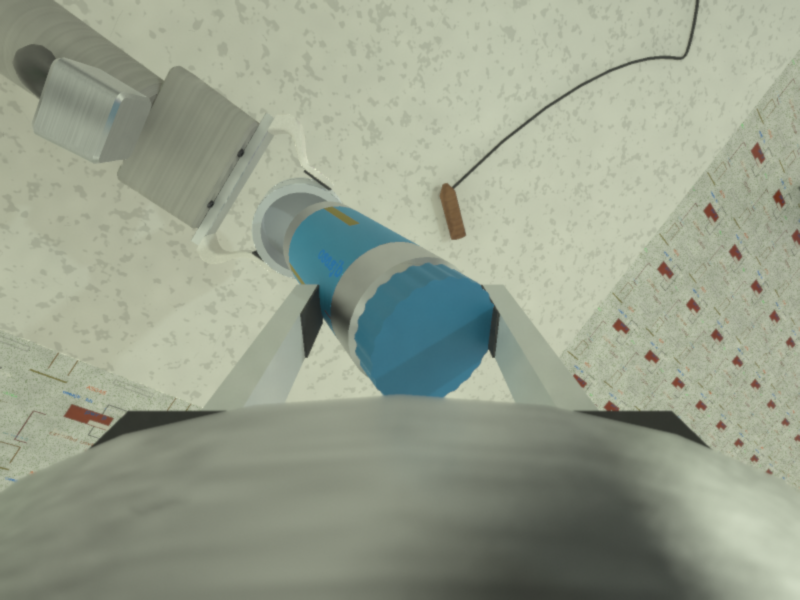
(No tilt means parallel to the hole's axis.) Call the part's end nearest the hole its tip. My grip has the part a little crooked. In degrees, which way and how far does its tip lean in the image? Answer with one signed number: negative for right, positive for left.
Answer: 14.4°

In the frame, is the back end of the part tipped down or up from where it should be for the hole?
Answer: down

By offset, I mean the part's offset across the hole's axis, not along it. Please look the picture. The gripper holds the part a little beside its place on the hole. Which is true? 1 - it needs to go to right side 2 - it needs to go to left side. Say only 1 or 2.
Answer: 2

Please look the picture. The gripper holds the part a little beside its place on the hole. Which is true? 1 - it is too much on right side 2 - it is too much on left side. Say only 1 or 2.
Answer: 1
